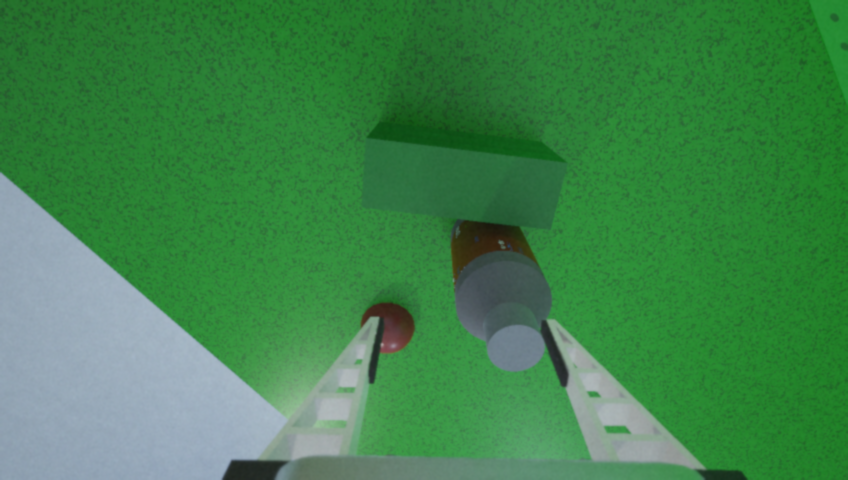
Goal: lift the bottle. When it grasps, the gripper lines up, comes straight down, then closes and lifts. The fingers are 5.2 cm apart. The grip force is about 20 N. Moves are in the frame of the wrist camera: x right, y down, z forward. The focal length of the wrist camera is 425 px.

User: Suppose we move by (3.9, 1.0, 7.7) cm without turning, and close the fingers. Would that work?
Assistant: No.

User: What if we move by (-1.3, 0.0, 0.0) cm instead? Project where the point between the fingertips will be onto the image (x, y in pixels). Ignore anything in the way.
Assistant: (422, 324)

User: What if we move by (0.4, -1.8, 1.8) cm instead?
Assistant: (468, 265)

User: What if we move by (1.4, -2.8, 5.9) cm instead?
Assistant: (481, 240)

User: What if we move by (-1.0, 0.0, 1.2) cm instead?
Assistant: (431, 317)
